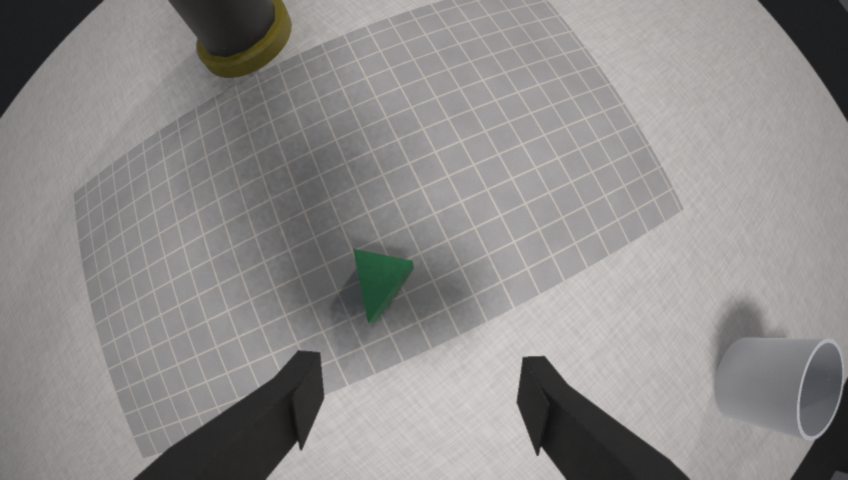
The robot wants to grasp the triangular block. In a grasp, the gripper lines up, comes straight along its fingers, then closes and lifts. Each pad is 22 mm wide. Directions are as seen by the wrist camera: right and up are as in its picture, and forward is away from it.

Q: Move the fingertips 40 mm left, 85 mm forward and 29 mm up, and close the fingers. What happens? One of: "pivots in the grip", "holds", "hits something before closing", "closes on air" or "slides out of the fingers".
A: holds

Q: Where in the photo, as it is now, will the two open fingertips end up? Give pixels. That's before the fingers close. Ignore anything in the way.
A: (293, 280) and (419, 285)

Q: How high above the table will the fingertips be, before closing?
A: 28 mm

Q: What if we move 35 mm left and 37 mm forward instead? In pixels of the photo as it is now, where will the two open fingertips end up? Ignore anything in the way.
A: (275, 346) and (430, 355)

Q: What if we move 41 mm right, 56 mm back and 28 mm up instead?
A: (426, 352) and (701, 338)

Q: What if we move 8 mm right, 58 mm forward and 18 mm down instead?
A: (365, 370) and (507, 372)

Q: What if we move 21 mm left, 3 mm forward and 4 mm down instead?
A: (278, 379) and (466, 389)

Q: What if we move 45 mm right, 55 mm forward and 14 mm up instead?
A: (432, 316) and (573, 315)

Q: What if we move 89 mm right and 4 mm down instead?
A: (544, 384) and (694, 367)

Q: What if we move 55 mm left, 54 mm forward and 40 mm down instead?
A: (260, 401) and (392, 414)
